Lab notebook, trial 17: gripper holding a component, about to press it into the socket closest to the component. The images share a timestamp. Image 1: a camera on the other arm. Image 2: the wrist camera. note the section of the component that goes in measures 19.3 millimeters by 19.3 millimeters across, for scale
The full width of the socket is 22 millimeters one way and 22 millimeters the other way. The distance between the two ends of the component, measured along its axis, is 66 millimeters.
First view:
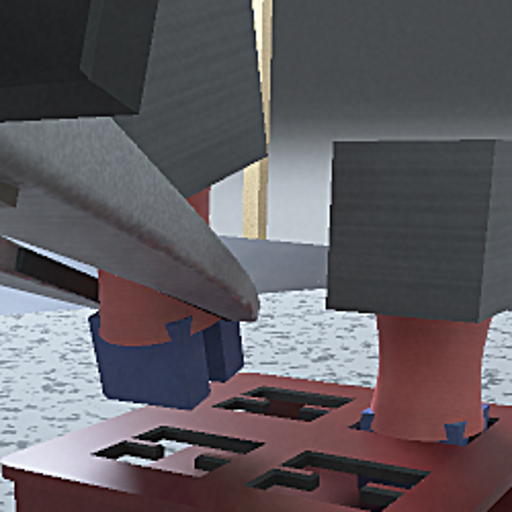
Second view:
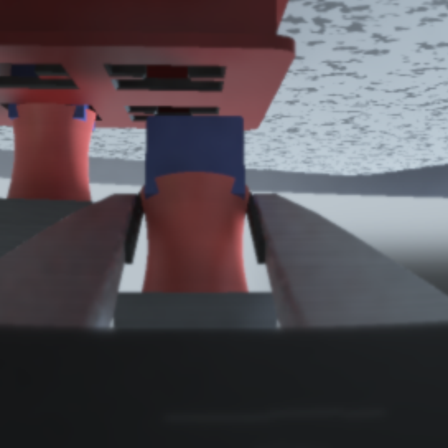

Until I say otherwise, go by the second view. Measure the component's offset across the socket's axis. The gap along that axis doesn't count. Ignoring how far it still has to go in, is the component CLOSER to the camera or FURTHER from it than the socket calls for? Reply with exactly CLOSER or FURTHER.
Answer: FURTHER
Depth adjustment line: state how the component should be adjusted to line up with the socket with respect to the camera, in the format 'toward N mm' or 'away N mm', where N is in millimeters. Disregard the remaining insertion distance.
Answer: toward 7 mm
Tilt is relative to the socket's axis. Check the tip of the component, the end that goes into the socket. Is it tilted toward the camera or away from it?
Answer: Away from it
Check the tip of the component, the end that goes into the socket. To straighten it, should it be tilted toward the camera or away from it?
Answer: Toward the camera
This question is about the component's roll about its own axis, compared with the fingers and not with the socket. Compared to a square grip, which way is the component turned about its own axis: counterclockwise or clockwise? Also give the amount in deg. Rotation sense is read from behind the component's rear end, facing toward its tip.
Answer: 0.0°
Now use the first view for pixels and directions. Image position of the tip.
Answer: (175, 384)
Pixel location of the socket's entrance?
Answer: (179, 449)
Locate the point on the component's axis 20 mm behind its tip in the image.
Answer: (158, 281)
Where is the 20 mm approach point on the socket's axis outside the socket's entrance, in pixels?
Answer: (179, 339)
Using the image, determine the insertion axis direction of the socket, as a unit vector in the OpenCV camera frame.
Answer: [0.00, 0.95, 0.31]
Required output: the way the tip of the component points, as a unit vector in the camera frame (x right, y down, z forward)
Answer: [0.14, 0.87, 0.48]
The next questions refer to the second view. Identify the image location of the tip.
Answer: (195, 133)
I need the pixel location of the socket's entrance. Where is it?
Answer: (166, 78)
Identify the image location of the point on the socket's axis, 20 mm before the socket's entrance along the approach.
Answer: (164, 177)
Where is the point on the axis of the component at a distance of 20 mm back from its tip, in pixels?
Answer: (195, 225)
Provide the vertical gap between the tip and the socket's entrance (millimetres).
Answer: 10
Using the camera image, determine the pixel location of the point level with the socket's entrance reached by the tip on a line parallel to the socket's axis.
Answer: (195, 87)
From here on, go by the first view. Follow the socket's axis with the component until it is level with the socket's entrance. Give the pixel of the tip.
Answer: (175, 434)
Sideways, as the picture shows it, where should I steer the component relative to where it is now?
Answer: Further right
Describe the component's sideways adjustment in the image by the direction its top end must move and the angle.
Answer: Right, 8.3°
